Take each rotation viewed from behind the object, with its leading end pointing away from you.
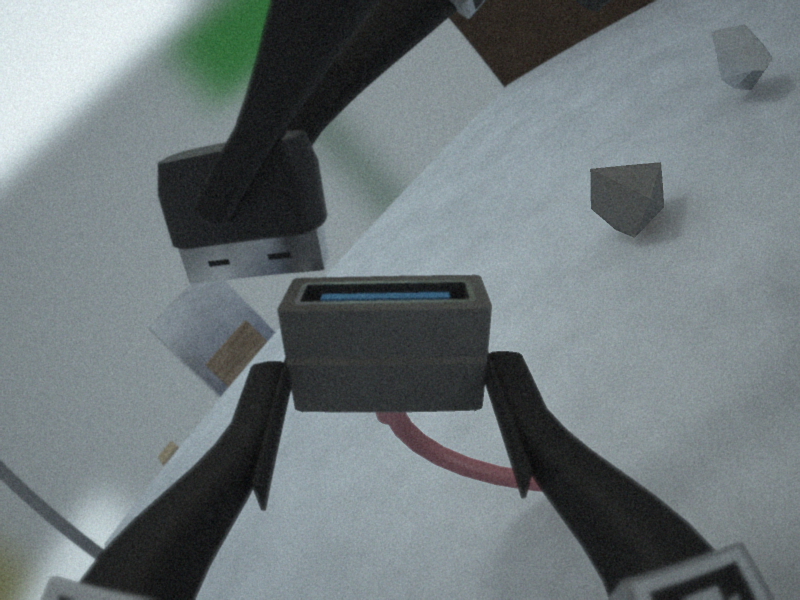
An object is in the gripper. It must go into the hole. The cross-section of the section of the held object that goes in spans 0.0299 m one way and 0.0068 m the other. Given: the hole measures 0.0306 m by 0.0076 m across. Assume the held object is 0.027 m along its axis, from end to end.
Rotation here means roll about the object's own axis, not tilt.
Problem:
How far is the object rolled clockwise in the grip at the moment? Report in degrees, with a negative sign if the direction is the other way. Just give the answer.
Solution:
-11

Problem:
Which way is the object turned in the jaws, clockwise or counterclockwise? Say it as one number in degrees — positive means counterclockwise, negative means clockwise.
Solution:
11
